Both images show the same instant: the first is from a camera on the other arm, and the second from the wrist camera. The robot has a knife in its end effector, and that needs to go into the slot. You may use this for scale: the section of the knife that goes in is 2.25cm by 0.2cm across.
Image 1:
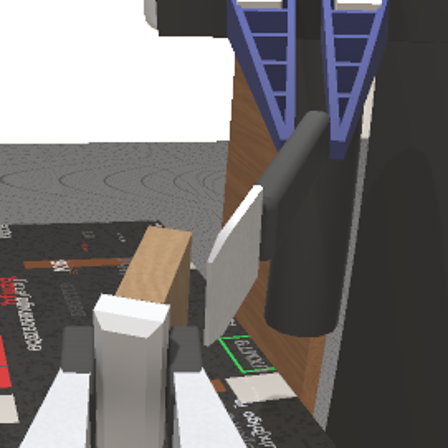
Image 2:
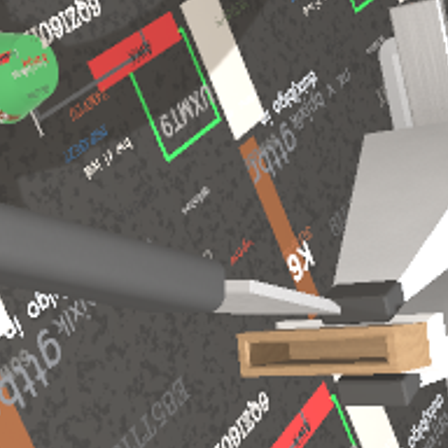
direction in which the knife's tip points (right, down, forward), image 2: [0.70, 0.21, 0.68]
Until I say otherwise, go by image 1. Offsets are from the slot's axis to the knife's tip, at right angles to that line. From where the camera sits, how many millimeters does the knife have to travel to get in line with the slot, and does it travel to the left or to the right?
8.0 mm, to the left
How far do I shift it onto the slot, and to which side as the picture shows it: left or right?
8.0 mm to the left
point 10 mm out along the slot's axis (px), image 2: (293, 355)
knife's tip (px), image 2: (291, 311)
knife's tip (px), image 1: (207, 305)
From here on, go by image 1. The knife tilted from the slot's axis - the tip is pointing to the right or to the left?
left
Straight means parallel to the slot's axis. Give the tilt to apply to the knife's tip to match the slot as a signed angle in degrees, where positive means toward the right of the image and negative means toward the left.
+9°
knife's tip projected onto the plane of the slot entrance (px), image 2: (294, 310)
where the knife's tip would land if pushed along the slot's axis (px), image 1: (206, 309)
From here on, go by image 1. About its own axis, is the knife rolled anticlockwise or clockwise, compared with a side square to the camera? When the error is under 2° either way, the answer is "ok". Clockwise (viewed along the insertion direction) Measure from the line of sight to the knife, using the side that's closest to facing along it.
clockwise
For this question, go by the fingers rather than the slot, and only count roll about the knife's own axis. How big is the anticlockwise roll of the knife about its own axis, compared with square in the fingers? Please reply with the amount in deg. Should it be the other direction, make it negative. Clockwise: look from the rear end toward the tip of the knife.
1
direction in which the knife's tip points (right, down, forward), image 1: [-0.41, 0.26, -0.87]
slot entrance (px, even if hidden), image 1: (168, 291)
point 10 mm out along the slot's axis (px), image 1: (179, 262)
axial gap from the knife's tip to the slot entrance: 1.3 mm
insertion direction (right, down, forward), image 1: [-0.28, 0.38, -0.88]
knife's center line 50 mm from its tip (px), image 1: (273, 205)
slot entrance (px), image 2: (313, 352)
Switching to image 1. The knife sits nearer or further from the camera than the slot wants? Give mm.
Further, 0.9 mm.
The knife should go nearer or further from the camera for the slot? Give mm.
Nearer, 0.9 mm.
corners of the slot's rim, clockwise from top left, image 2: (247, 342), (383, 337), (386, 362), (249, 366)
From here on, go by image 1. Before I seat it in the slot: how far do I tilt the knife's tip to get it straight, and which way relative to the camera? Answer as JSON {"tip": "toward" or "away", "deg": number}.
{"tip": "away", "deg": 4}
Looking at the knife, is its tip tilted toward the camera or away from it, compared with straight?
toward
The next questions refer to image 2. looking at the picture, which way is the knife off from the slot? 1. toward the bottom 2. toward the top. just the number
2
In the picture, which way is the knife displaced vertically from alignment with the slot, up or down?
Up
